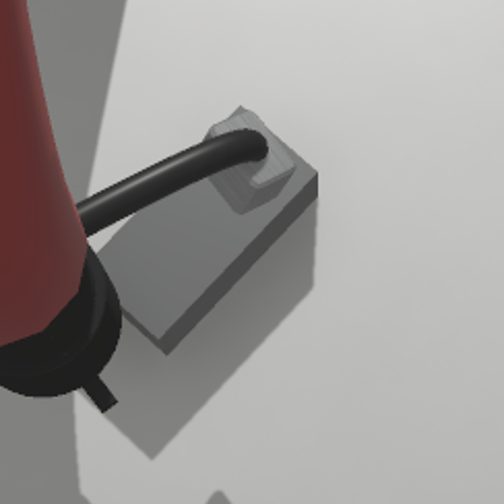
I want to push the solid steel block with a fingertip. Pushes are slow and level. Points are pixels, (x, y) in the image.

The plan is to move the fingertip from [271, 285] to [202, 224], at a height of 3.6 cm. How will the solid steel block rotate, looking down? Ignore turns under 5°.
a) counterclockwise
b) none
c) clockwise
b
